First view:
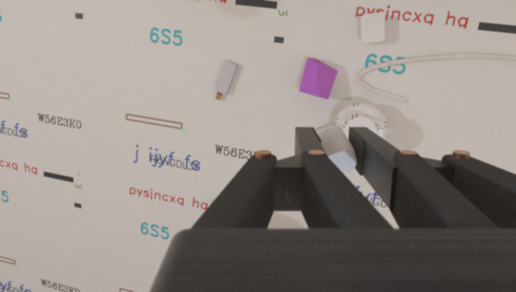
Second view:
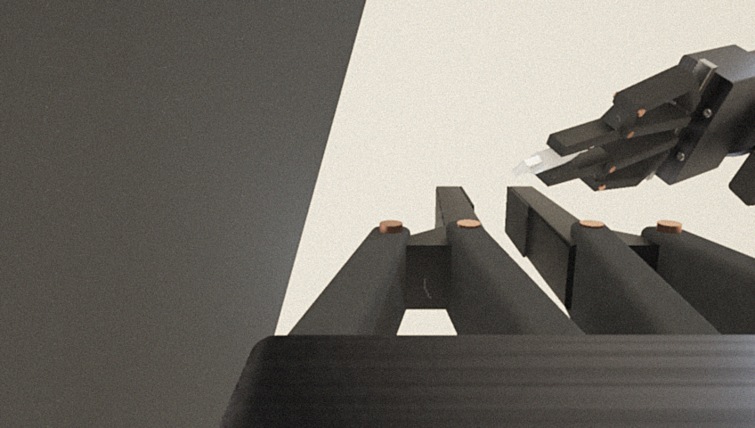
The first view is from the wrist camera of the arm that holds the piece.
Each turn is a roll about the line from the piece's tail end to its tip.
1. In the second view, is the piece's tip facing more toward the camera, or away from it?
toward
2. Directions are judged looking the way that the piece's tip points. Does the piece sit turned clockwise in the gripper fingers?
no
